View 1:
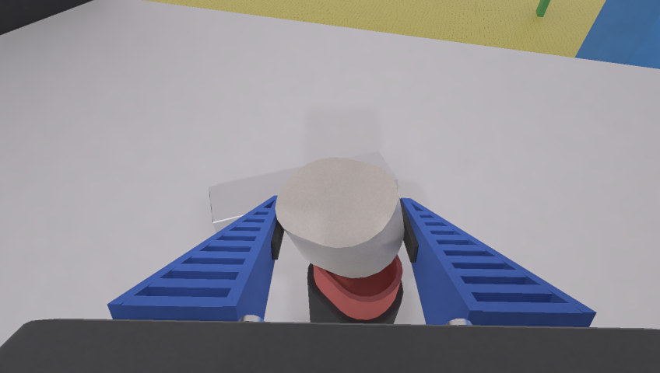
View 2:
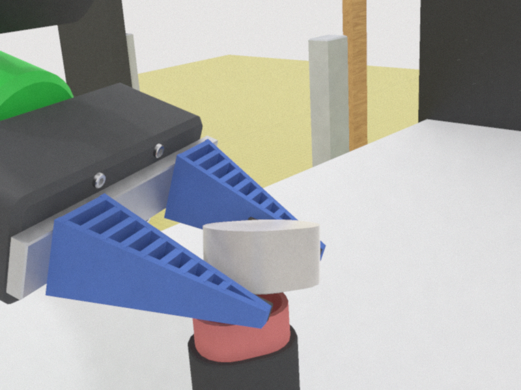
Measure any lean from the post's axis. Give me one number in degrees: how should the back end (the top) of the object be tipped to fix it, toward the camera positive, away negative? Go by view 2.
+16.1°
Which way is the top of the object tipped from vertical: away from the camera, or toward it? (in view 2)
away
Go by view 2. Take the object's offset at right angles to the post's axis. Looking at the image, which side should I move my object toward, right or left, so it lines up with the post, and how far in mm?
Left, 7.6 mm
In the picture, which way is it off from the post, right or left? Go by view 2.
right
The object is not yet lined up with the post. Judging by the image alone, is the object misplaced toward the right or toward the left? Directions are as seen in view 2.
Toward the right
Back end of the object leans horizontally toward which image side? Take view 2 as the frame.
Right
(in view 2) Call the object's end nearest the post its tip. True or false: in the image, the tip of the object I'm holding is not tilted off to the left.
False
